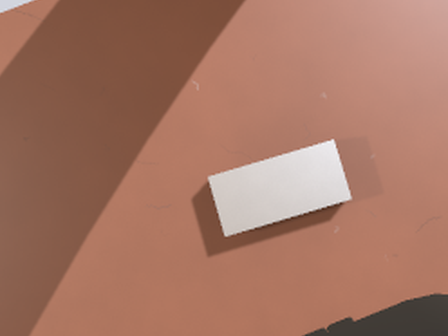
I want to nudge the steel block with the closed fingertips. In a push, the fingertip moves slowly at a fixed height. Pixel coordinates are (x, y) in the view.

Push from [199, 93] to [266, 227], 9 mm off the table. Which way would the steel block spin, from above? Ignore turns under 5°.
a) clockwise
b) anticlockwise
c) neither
b
